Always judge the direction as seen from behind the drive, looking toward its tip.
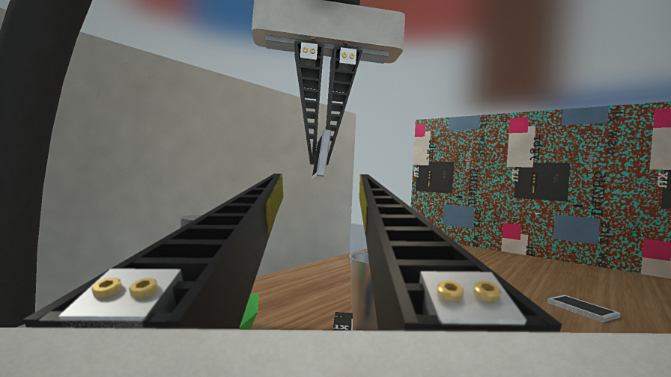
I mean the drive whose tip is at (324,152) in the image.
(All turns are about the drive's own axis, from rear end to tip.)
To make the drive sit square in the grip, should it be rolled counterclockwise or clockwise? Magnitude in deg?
clockwise, 4°

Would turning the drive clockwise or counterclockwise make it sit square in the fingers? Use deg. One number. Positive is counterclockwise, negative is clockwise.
-4
